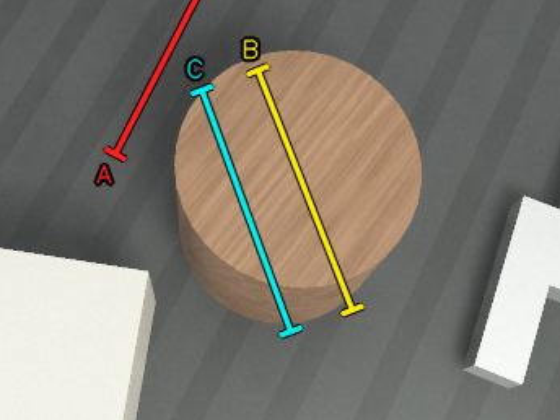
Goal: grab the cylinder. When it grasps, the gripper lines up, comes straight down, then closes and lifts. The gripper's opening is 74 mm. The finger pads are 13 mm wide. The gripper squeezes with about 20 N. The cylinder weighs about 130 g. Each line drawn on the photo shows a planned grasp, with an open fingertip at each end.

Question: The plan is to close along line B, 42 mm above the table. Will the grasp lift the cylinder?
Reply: Yes
